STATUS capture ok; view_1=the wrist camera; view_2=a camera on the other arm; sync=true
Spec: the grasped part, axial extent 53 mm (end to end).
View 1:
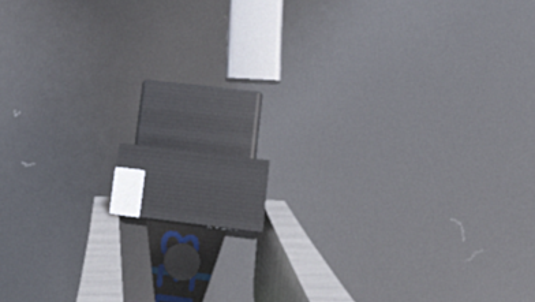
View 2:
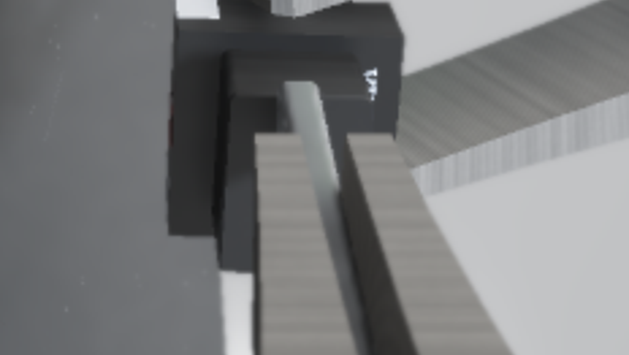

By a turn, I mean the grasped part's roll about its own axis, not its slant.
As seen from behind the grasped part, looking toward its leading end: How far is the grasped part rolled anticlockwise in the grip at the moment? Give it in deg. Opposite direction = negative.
7
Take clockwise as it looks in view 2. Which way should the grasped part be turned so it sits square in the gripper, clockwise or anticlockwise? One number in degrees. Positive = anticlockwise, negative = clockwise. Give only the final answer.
7
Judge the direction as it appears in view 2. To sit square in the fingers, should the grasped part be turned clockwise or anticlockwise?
anticlockwise
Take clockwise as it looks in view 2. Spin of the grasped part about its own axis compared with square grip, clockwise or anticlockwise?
clockwise
